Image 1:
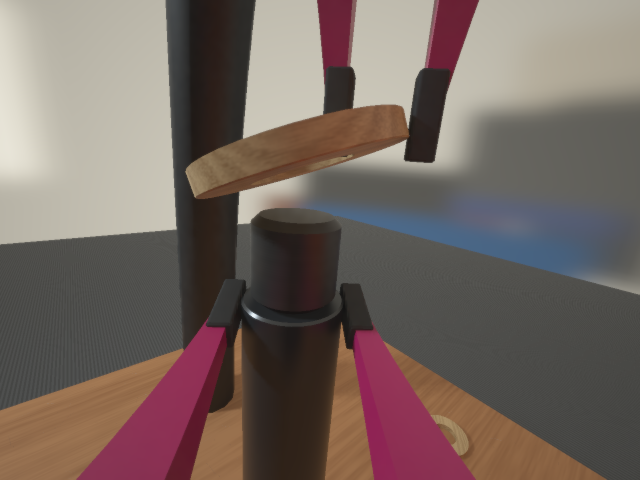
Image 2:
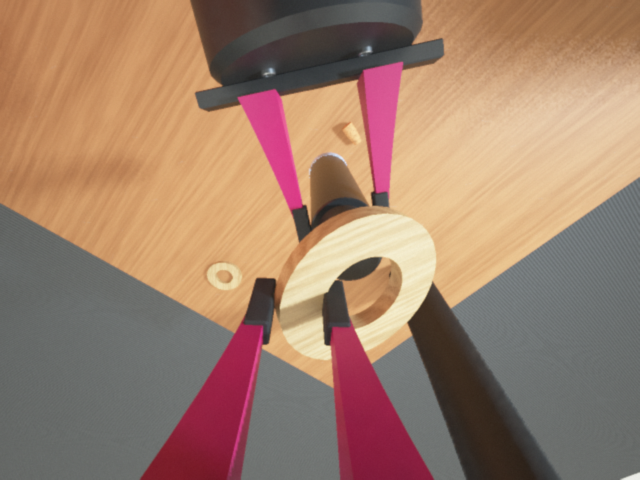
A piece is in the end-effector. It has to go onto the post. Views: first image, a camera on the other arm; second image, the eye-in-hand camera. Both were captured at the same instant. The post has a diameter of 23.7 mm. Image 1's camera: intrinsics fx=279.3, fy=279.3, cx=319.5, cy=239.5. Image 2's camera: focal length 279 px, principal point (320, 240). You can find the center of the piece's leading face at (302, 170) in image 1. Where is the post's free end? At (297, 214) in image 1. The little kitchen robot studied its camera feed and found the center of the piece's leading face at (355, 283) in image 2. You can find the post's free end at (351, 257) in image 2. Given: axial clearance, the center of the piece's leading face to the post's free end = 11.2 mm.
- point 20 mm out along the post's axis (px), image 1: (301, 133)
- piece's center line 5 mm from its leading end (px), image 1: (297, 151)
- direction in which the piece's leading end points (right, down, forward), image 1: [0.27, 0.94, 0.20]
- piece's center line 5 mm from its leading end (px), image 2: (362, 292)
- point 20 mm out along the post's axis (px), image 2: (361, 291)
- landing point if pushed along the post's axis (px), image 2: (350, 265)
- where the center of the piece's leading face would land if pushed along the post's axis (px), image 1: (300, 212)

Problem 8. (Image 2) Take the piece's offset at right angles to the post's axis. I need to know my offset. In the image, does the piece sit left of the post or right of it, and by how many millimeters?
Left of it, 1.2 mm

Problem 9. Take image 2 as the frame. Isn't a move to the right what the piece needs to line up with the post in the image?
Yes

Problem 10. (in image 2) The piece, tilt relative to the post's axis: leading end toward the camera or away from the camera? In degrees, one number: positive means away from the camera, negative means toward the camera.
-8

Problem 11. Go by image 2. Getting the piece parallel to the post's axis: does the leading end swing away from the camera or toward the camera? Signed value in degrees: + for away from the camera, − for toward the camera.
8

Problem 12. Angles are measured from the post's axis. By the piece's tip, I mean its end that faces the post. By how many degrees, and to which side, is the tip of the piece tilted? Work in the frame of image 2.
19° to the left

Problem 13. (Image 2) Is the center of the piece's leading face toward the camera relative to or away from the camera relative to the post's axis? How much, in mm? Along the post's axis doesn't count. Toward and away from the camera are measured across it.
3.3 mm away

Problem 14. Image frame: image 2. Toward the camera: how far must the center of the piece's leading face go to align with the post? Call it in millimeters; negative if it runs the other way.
3.3

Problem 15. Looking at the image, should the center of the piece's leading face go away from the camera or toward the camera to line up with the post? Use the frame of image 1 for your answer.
toward

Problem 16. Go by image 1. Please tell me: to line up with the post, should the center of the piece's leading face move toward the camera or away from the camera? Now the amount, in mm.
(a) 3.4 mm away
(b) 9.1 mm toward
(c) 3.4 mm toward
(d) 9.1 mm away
c
